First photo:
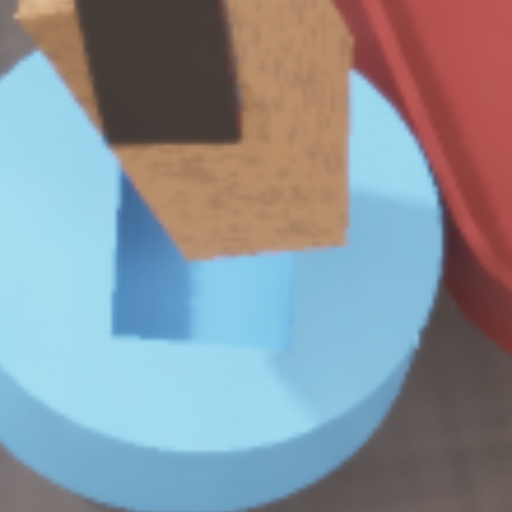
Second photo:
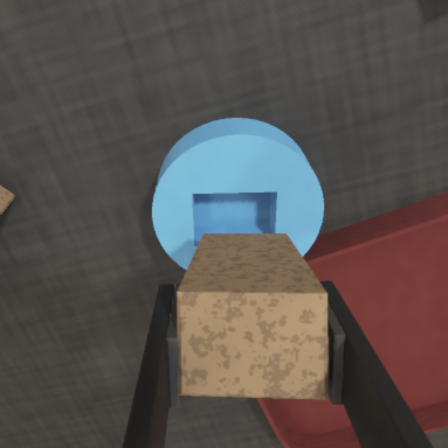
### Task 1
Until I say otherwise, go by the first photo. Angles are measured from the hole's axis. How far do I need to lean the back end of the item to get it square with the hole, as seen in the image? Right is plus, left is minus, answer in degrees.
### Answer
22°

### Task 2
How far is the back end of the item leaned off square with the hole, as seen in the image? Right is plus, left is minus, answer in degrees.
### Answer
-22°

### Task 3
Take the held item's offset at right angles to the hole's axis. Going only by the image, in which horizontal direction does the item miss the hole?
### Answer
Rightward

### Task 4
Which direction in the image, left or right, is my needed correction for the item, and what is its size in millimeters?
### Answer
Left, 6.3 mm

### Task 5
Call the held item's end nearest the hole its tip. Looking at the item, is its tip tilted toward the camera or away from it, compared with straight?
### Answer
away

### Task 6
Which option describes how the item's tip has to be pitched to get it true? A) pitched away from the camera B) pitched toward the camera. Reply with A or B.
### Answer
B

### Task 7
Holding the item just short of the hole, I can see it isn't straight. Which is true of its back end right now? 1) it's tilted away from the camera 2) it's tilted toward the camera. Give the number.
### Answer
2

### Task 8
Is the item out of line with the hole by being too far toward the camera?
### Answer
No

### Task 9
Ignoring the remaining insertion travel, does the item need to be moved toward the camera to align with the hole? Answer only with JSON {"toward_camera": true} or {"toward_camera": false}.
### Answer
{"toward_camera": true}

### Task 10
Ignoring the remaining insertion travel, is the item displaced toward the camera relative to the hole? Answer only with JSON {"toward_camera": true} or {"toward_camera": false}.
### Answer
{"toward_camera": false}
